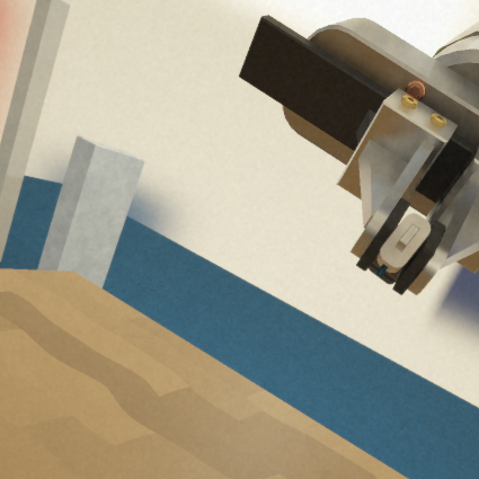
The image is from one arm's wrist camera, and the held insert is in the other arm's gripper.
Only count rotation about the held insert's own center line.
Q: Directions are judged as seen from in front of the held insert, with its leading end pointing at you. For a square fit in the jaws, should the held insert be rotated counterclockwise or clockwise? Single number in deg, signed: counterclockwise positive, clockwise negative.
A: 4
